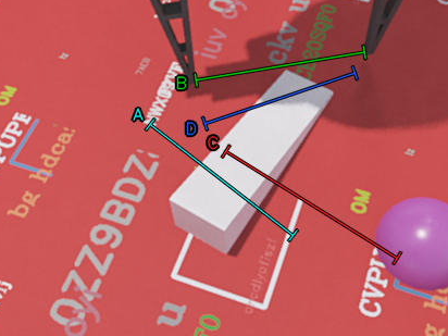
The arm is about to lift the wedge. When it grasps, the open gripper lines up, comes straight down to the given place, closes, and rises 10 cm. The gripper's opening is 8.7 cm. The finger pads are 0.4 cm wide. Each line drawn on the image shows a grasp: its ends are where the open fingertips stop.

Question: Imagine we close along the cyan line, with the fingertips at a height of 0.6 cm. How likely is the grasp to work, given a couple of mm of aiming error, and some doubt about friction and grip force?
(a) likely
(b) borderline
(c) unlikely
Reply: a
